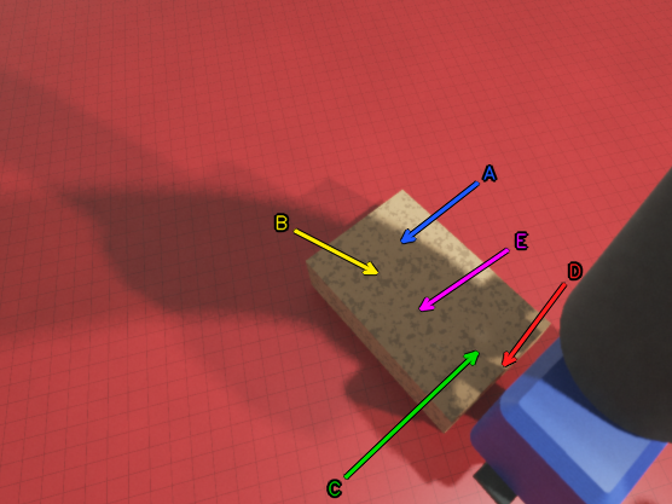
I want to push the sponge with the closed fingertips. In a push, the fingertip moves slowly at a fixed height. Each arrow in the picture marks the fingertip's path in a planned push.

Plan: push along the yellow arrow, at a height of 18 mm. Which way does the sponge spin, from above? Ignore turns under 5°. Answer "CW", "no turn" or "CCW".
no turn
